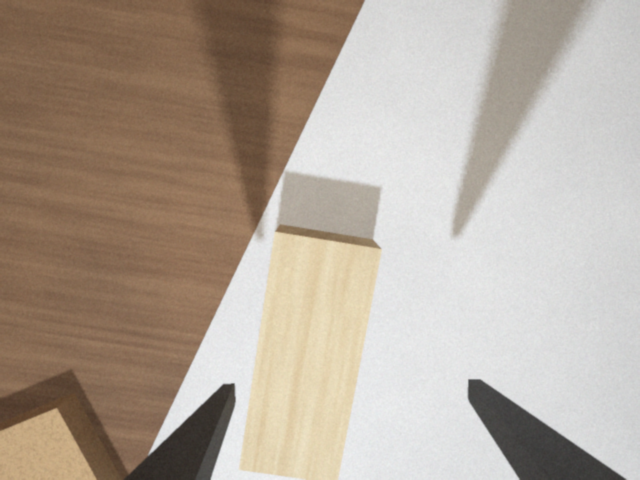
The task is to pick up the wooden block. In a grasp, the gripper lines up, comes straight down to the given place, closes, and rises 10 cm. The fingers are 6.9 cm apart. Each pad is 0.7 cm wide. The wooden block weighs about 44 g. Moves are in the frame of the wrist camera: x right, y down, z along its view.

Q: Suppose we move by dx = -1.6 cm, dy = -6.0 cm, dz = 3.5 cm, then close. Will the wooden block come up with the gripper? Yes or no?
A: No
